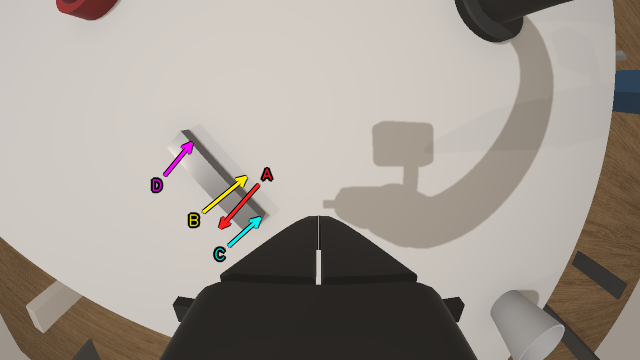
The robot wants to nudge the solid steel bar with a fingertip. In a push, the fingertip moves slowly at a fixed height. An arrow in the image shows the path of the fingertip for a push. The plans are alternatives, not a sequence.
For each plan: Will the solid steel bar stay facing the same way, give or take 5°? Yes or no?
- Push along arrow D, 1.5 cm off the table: No
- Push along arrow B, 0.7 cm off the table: No
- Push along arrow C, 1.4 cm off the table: No
